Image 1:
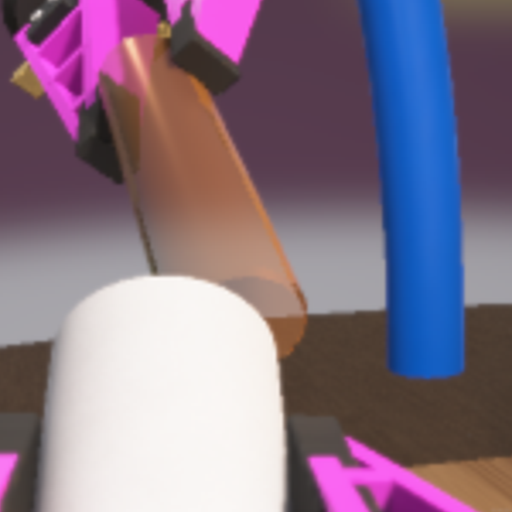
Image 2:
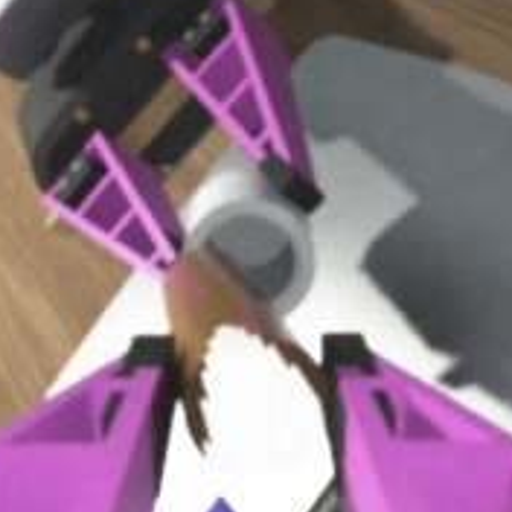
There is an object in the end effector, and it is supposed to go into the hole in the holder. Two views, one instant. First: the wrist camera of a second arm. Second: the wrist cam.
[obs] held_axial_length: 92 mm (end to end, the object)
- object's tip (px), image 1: (240, 328)
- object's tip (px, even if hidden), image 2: (204, 289)

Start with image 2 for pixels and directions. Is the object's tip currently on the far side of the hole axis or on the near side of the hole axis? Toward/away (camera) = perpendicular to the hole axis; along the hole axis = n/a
far side

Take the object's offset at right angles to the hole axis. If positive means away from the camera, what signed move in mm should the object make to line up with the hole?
-6.7 mm
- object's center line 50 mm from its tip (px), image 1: (180, 166)
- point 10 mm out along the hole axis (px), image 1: (164, 321)
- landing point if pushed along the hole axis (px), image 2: (205, 286)
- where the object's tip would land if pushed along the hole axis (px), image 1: (241, 343)
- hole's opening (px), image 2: (248, 265)
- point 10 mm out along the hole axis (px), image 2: (248, 275)

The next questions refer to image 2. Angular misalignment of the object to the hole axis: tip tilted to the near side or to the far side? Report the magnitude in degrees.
far side, 7°

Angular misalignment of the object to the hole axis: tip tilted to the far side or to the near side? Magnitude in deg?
far side, 7°

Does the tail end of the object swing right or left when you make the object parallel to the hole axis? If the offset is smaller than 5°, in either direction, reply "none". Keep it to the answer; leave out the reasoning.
left

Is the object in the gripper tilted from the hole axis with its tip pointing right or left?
left
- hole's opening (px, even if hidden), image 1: (163, 363)
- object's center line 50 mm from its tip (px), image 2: (226, 337)
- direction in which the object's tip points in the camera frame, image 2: [-0.13, -0.38, 0.91]

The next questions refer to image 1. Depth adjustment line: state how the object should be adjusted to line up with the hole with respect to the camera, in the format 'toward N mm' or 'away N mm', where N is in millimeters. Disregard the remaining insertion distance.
away 3.8 mm

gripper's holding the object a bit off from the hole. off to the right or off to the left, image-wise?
to the right

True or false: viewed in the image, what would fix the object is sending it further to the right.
False
